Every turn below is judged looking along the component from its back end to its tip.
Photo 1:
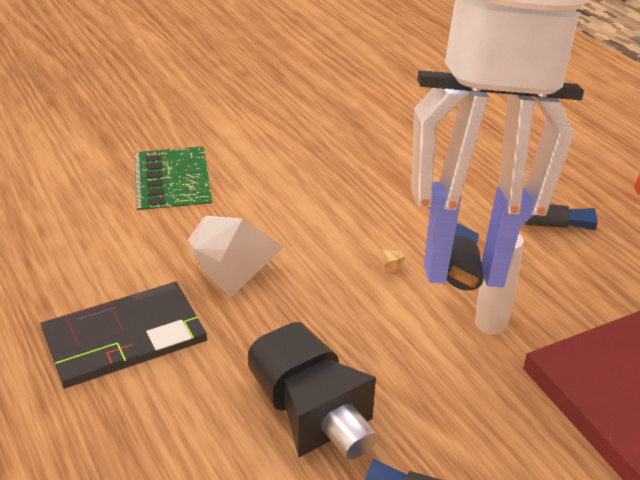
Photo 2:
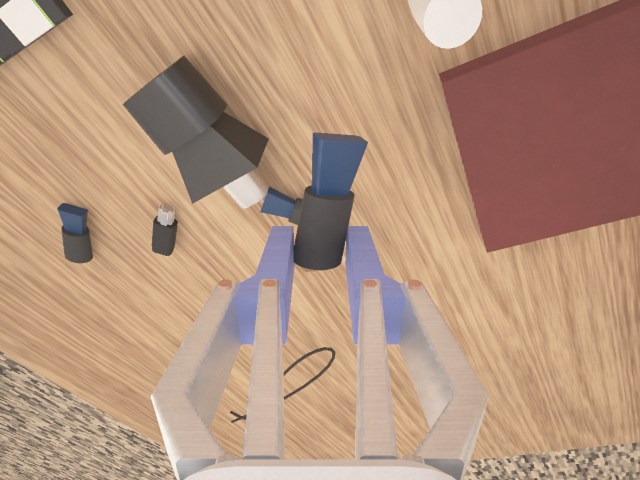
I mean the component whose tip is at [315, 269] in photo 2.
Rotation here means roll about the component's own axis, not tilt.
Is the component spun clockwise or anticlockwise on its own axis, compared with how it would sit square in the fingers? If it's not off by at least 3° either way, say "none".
anticlockwise
